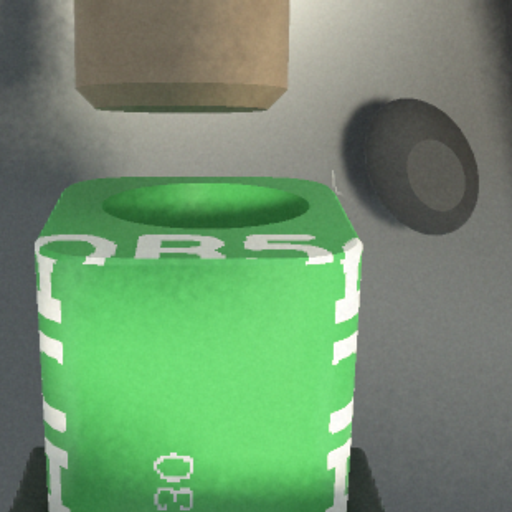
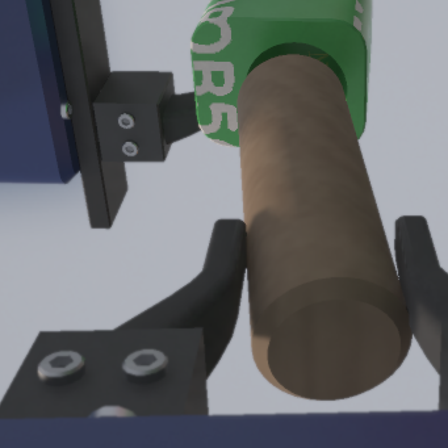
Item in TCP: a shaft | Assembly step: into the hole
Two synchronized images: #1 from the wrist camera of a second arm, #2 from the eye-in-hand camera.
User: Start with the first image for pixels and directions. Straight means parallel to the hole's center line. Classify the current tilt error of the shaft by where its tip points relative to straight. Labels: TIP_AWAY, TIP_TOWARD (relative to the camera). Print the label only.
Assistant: TIP_TOWARD
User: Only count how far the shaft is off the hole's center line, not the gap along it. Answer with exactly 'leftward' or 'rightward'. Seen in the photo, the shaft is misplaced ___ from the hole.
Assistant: leftward
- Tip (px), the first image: (181, 109)
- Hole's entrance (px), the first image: (205, 204)
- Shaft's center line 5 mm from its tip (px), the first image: (181, 59)
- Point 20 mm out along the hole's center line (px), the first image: (206, 6)
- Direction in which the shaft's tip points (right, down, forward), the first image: [0.00, 0.98, 0.21]
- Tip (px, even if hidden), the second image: (290, 100)
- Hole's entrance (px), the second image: (296, 90)
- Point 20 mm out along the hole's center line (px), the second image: (286, 134)
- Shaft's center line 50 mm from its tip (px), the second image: (315, 241)
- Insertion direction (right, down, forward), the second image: [0.06, -0.52, 0.85]
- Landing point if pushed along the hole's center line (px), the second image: (295, 79)
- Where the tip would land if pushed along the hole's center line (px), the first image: (181, 204)
